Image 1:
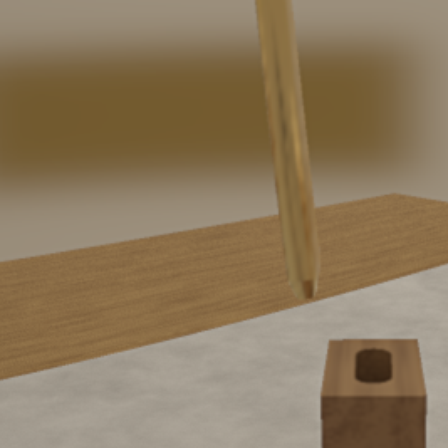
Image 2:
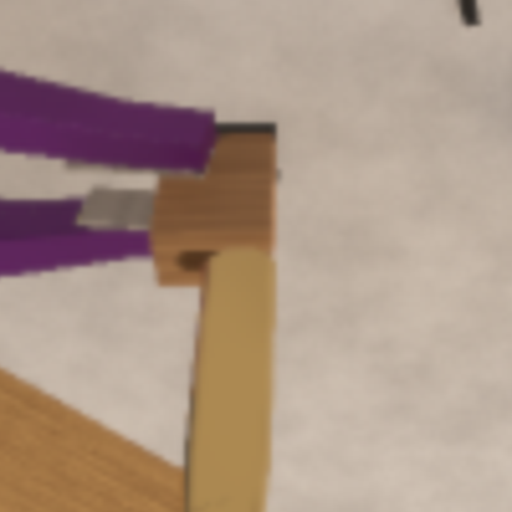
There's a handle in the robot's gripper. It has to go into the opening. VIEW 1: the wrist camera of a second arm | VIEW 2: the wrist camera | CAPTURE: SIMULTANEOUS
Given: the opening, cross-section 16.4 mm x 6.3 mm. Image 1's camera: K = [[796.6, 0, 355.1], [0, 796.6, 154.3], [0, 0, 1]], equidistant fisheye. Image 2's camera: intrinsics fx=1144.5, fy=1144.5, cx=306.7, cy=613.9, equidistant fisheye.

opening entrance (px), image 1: [373, 365]
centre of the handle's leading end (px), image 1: [307, 292]
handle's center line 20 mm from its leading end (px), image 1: [293, 178]
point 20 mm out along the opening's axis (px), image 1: [372, 250]
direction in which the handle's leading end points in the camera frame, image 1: [0.11, 0.99, 0.10]
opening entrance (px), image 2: [212, 260]
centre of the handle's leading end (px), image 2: [241, 254]
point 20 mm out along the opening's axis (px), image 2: [207, 324]
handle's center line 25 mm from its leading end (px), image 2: [235, 333]
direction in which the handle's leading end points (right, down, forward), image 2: [0.00, -0.82, 0.57]
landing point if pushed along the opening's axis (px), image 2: [243, 220]
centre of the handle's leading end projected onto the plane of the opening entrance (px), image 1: [308, 349]
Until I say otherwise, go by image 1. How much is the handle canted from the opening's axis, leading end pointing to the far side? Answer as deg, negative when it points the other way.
-0.6
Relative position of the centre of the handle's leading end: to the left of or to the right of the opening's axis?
left
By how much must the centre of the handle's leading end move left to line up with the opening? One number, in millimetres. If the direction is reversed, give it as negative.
-11
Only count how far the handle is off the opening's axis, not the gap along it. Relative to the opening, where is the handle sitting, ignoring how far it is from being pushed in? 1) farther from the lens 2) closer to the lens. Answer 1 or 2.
1
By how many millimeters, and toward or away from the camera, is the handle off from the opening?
8 mm away from the camera.
